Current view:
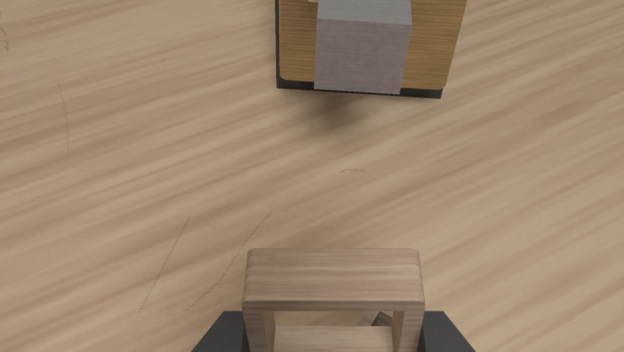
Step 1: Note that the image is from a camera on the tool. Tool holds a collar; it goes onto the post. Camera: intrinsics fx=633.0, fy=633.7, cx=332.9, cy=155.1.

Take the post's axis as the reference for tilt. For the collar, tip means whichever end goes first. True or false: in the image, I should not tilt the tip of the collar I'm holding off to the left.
True

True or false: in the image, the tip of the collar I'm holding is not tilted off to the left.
False

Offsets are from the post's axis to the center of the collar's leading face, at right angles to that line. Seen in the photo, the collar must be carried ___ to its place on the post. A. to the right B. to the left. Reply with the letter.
A

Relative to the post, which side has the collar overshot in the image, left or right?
Left

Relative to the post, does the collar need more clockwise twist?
Yes.

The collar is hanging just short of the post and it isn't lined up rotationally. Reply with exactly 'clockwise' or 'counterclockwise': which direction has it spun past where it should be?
counterclockwise

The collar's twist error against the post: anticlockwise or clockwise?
The twist error is anticlockwise.

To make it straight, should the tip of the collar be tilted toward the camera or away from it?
The tip should be tilted 3° toward the camera.

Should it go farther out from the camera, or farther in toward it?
Farther in toward the camera, 11.5 mm.

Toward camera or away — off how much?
11.5 mm away from the camera.

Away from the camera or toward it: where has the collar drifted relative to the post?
Away from it
